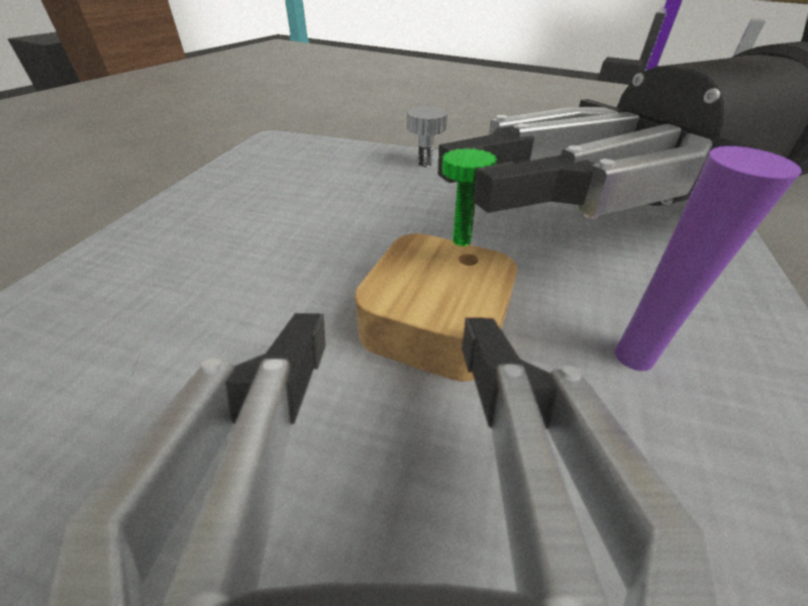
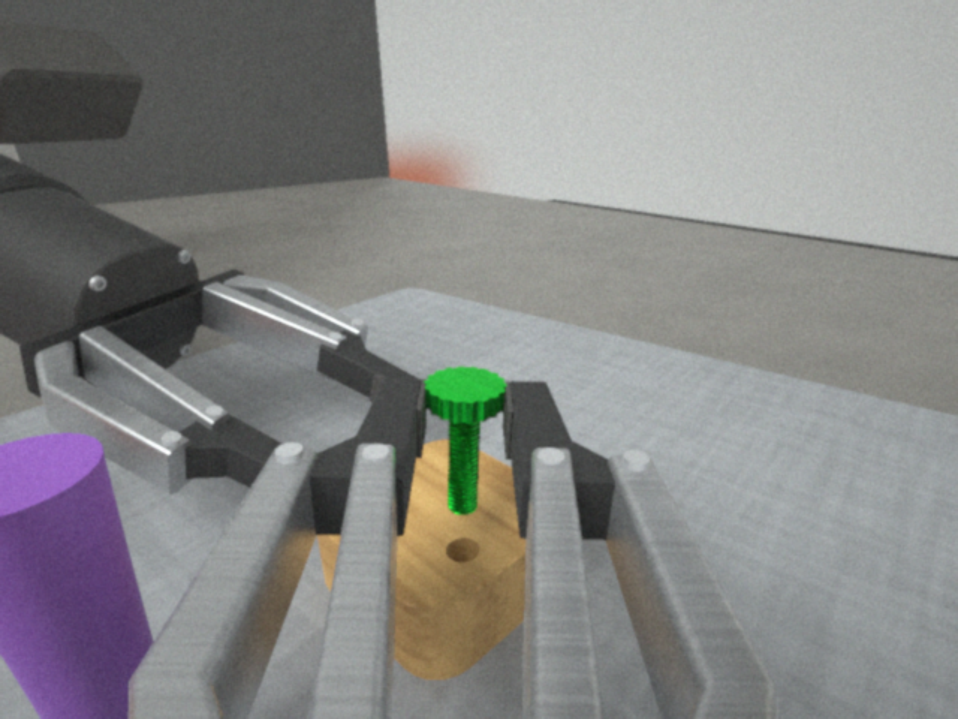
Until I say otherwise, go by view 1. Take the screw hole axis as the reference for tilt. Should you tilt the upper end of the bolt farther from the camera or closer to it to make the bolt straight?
closer
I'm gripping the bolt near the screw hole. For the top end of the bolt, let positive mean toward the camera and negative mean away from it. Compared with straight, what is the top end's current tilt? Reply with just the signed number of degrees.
-3
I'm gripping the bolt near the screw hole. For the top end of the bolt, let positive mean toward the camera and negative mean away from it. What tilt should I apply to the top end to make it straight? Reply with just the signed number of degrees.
3
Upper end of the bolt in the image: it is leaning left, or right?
left
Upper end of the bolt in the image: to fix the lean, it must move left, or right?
right
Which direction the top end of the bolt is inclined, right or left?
It is inclined to the left.
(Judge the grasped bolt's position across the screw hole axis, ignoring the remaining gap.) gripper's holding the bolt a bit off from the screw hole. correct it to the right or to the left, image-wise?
to the right
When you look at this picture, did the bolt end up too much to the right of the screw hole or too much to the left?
left
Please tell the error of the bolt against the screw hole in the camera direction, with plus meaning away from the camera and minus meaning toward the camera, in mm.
-2.4 mm
